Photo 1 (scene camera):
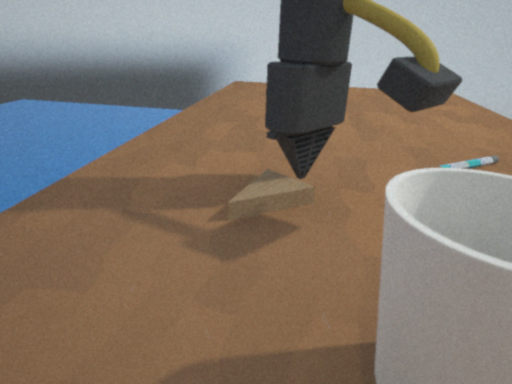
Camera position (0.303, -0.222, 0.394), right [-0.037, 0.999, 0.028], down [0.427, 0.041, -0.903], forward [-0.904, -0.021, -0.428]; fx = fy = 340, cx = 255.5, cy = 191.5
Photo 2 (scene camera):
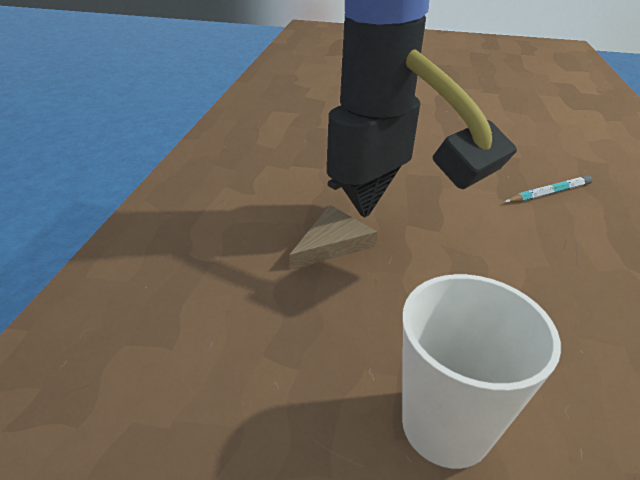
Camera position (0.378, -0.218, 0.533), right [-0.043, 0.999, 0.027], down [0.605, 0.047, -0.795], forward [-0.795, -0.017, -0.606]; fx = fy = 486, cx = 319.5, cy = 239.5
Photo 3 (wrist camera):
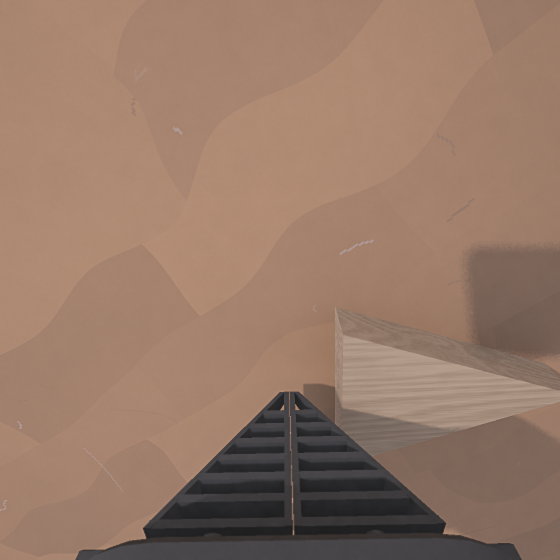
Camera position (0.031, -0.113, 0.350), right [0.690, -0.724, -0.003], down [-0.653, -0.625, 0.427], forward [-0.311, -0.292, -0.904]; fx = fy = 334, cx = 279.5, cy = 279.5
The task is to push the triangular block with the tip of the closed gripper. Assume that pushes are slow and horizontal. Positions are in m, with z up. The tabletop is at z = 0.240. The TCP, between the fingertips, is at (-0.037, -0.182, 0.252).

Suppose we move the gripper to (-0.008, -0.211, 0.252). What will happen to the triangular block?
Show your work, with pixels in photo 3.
The push goes from (289, 397) to (396, 395).
In photo 3, it goes mostly right.
The center of mass is at (411, 385). Projected to the push's height, it's at (414, 391).
The push's line passes through the center of mass.
Pushing right, through the center of mass, slides it with almost no turn.
Answer: It slides along with almost no turn.

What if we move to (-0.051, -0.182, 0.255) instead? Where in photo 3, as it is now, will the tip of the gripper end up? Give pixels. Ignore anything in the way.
(264, 423)

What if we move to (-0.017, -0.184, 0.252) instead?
(331, 370)

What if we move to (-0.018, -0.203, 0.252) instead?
(361, 400)
